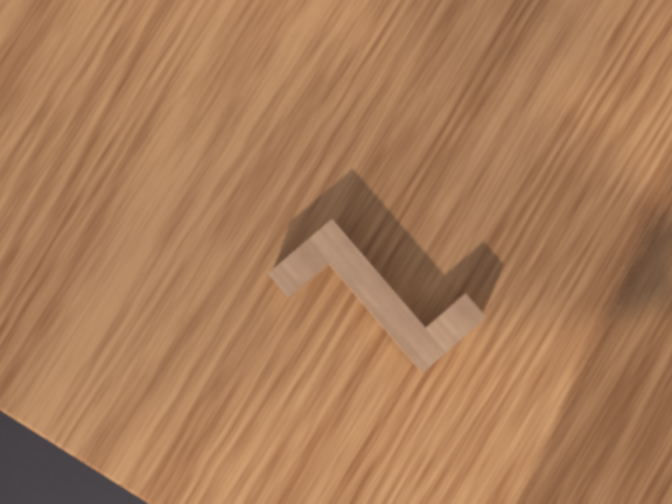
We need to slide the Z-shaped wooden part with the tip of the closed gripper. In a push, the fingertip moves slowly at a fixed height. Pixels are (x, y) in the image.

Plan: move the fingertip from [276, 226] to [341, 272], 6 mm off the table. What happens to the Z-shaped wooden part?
It slides along with almost no turn.

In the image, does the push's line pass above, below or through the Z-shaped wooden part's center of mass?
Through it

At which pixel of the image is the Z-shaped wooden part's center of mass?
[376, 295]

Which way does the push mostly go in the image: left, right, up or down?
right
